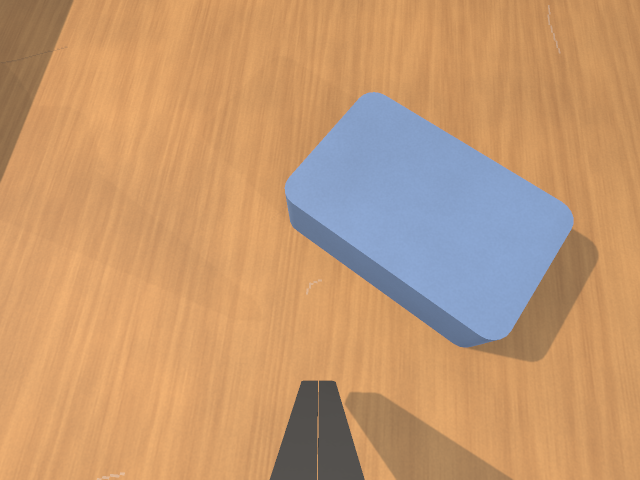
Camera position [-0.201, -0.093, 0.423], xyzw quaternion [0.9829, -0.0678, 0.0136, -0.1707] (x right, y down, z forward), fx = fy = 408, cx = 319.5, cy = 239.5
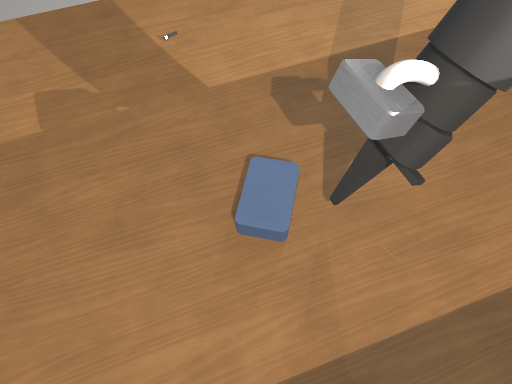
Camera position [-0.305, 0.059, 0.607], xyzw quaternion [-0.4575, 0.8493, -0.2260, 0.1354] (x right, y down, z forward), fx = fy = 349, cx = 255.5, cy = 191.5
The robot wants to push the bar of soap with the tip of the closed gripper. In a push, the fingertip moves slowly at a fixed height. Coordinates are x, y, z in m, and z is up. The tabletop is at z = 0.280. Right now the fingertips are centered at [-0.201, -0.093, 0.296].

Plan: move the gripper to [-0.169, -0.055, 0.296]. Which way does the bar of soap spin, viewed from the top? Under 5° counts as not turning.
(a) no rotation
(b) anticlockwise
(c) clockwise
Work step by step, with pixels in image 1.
The push goes from [318, 385] to [398, 248].
In image 1, it goes mostly up.
The center of mass is at [418, 217]. Projected to the push's height, it's at [421, 212].
The push's line passes through the center of mass.
Pushing up, through the center of mass, slides it with almost no turn.
Answer: a

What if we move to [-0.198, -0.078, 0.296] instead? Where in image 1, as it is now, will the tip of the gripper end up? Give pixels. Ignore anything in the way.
[320, 331]

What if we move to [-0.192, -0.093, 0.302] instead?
[349, 381]
